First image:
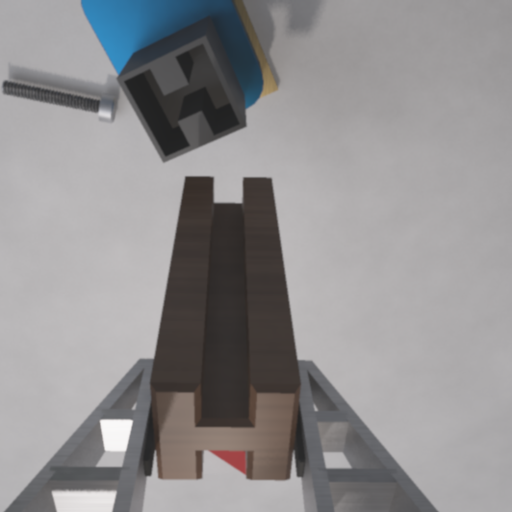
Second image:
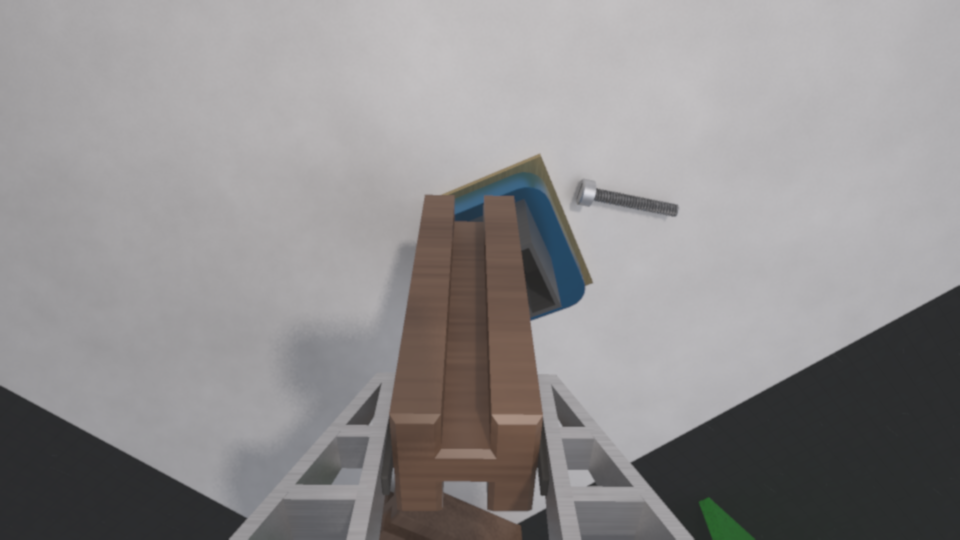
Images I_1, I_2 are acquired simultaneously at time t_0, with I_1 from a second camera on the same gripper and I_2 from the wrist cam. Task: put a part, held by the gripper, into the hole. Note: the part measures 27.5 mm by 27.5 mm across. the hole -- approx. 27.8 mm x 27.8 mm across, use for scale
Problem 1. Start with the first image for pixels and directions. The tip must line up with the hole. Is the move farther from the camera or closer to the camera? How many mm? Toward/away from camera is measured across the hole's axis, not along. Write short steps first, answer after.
The first image: tip at (228, 213), hole at (183, 103)
The second image: tip at (468, 232), hole at (508, 290)
Let g be the gap along the axis, d the offset away from the first image's camera, and s the offset to the right in the first image
s ≈ 18.2 mm
In the first image it looks 30.2 mm out along the axis: 0.3 g + 0.94 d - 0.15 s = 30.2
In the second image it looks -19.6 mm out along the axis: 0.57 g - 0.8 d - 0.18 s = -19.6
Solving: g = 14.2 mm, d = 30.5 mm
=> 30.5 mm closer

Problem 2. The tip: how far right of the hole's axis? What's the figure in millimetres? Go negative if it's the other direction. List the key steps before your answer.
Tip at (228, 213), hole at (183, 103)
Gap along the axis ≈ 14.1 mm
Pushed straight in, it lands at (228, 194)
Its miss has a component of 54.2 px right
Scale that way ≈ 2.97 px/mm
Offset = 54.2 / 2.97 = 18.2 mm
=> 18.2

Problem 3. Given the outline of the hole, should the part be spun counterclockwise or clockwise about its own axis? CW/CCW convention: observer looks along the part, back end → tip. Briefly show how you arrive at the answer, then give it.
Across its tip, its midline runs from (190, 212) to (265, 213)
Matched to the hole, that would run from (194, 226) to (262, 199)
So it's rolled about 25° clockwise
=> Counterclockwise

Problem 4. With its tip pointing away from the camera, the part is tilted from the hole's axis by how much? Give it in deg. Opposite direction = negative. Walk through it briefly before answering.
If it were straight, the part would be seen about 28° from end-on
It's seen about 28° from end-on
Its back end leans 28 - 28 = 0°
=> 0
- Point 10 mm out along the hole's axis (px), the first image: (180, 113)
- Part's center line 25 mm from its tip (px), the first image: (227, 253)
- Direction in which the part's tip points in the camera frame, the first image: [-0.01, -0.54, 0.84]
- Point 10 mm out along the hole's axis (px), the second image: (509, 305)
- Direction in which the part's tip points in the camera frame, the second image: [-0.01, -0.54, 0.84]
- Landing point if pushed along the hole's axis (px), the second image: (469, 212)
